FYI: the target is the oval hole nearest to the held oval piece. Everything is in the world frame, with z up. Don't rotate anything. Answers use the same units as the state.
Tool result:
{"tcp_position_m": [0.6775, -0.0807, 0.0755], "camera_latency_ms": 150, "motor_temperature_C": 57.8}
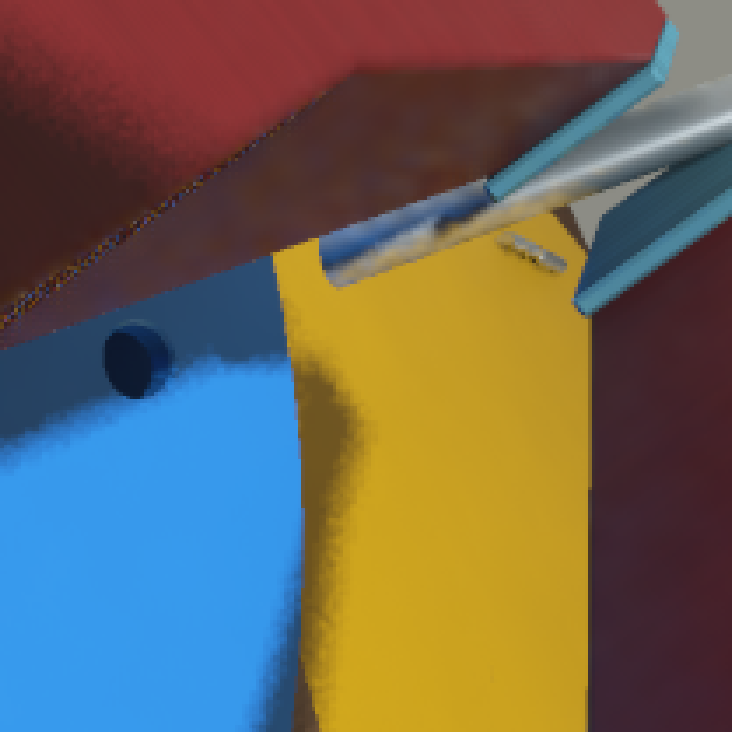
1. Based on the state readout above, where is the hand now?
[0.6775, -0.0807, 0.0755]
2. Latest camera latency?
150 ms
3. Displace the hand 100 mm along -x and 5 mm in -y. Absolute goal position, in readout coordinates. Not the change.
[0.5775, -0.0857, 0.0755]
